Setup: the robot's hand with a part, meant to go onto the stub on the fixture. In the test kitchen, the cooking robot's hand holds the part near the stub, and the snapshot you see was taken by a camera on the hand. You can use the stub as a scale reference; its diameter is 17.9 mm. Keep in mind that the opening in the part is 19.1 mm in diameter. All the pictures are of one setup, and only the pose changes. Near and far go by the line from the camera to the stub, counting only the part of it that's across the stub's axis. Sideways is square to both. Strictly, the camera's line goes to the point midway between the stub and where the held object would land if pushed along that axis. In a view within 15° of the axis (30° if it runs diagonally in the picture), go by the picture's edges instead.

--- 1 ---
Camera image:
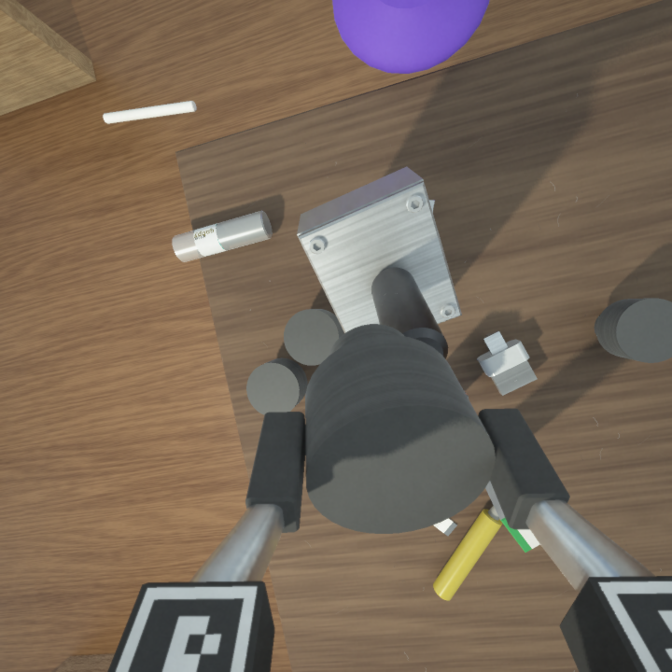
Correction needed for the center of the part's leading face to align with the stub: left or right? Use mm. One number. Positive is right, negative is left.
14.1

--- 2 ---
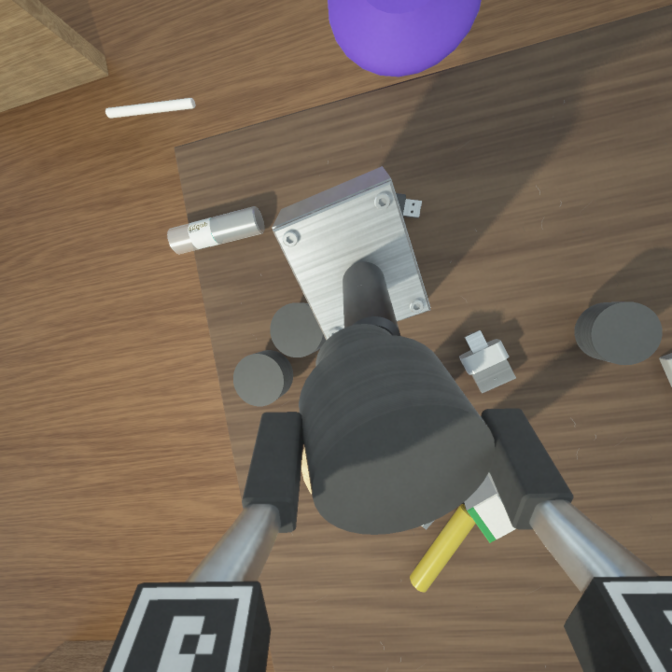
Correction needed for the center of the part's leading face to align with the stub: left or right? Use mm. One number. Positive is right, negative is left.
5.3
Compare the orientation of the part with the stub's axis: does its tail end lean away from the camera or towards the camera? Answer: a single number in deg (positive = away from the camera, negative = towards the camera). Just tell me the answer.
2.0

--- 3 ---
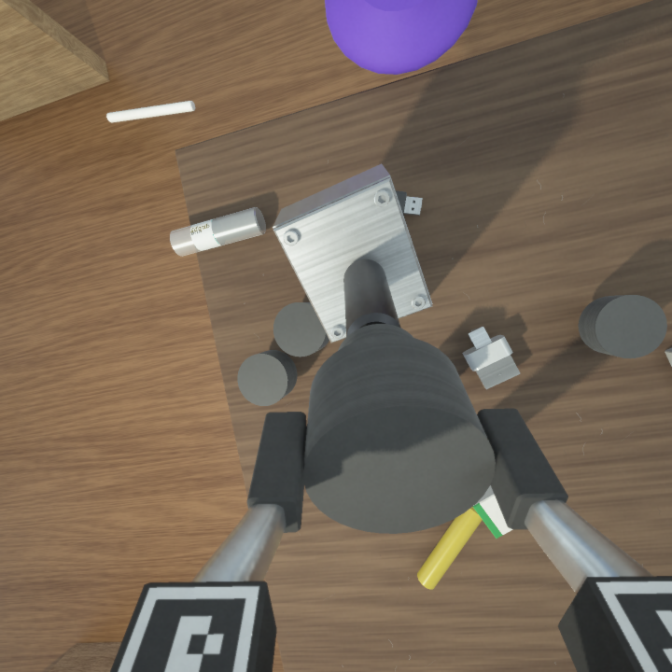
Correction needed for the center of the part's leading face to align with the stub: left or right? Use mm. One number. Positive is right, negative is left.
0.0
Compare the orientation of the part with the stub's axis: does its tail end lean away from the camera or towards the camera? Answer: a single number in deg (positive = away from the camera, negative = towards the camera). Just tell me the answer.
0.0

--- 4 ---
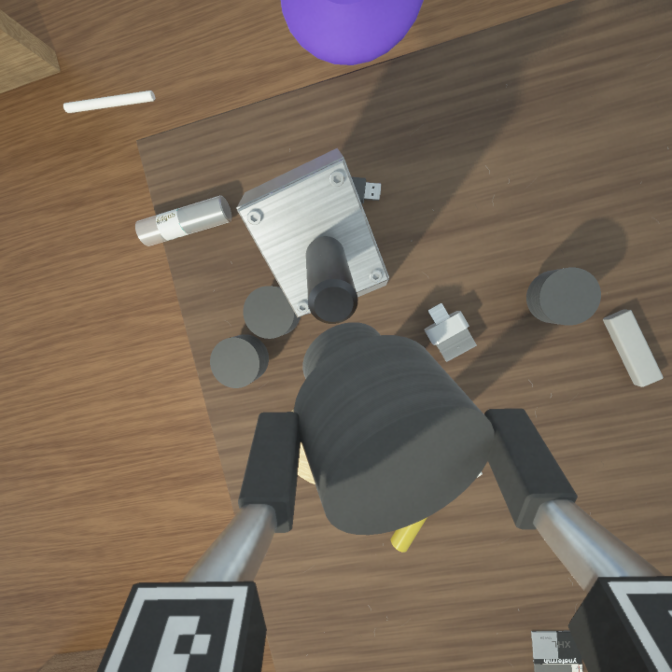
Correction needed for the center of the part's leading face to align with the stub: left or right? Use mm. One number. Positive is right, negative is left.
-0.4
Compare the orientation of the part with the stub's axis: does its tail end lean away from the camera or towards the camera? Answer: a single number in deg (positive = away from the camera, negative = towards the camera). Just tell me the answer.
4.5

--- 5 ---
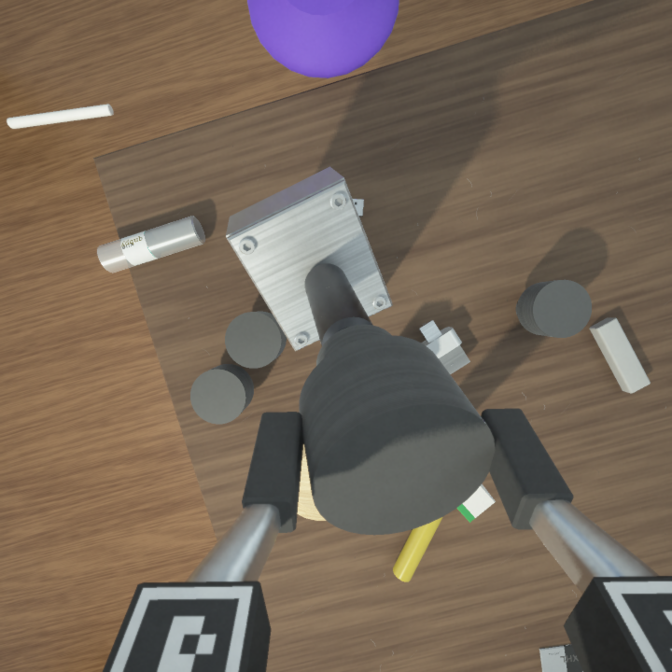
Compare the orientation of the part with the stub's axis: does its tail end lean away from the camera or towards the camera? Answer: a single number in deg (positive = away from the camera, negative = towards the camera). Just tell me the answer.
0.4

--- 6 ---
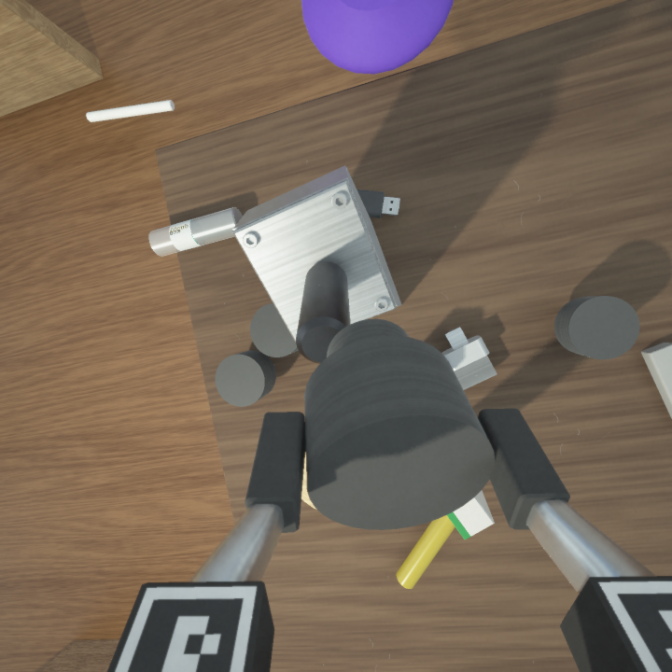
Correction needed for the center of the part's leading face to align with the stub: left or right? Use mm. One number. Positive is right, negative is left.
-13.6
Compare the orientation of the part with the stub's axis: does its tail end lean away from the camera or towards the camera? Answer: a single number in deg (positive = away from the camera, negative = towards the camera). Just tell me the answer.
4.3

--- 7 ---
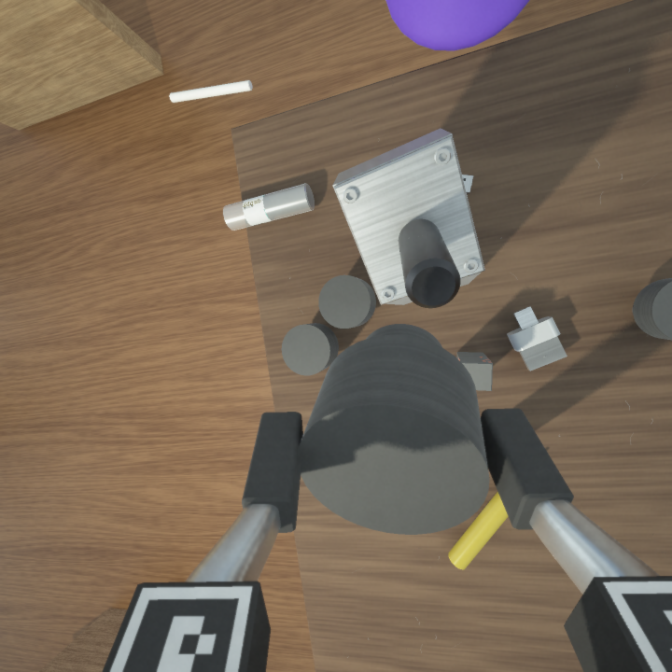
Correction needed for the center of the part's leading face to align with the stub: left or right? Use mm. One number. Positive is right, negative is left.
13.5
